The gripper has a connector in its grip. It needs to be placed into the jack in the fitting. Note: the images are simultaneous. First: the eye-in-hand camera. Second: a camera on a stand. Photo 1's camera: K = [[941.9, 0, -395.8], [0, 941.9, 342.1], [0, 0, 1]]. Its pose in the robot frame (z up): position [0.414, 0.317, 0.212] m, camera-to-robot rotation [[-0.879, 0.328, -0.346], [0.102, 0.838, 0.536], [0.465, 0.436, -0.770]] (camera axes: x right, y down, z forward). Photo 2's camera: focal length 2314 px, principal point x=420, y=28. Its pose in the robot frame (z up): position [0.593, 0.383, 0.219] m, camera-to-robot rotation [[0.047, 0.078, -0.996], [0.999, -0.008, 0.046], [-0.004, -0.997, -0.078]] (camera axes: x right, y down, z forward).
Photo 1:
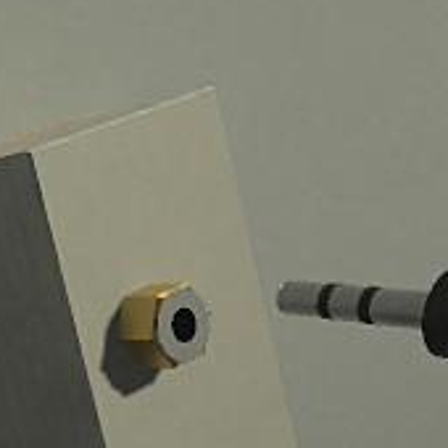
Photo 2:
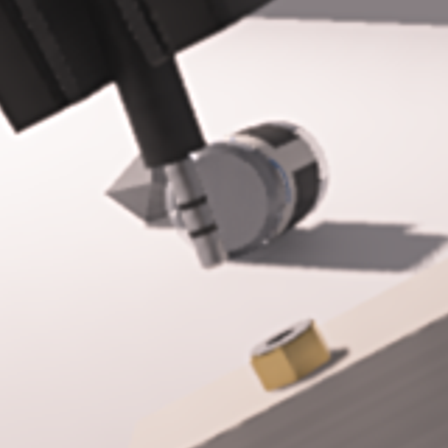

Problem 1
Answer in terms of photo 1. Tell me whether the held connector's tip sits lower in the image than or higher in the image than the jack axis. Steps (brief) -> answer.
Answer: Tip at x=283, y=296, jack at x=183, y=325
Gap along the axis ≈ 11.2 mm
Pushed straight in, it lands at x=180, y=301
Its miss has a component of 24.2 px up in the image
Scale that way ≈ 8.87 px/mm
Offset = 24.2 / 8.87 = 2.7 mm
So: higher
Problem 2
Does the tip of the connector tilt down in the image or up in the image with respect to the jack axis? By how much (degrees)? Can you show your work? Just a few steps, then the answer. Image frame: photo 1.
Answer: Tip at x=283, y=296
10 mm back along its center line: x=397, y=307
If it were straight, that would be at x=396, y=291
The difference has a component of 16.1 px down in the image
At about 10.89 px/mm, that's 16.1 / 10.89 = 1.5 mm
Its rear end leans asin(1.5 / 10) = 9° that way, so its tip points up in the image
So: 9 degrees up
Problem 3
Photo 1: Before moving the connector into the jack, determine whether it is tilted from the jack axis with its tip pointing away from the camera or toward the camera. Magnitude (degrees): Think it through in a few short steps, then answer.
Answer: If it were straight, the connector would be seen about 57° from end-on
It's seen about 59° from end-on
Its rear end leans 59 - 57 = 2° away from the camera, so its tip points toward the camera
So: 2 degrees toward
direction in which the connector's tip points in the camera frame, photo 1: [-0.39, -0.15, 0.91]
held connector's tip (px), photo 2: x=216, y=265
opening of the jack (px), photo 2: x=280, y=337
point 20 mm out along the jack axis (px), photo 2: x=201, y=191
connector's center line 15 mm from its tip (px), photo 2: x=173, y=148
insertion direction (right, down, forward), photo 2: [0.46, 0.88, 0.09]
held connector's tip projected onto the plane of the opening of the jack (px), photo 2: x=260, y=347
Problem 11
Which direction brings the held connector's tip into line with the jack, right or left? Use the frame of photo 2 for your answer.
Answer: right
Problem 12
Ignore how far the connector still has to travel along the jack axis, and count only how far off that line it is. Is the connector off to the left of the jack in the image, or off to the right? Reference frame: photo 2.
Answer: It's off to the left.
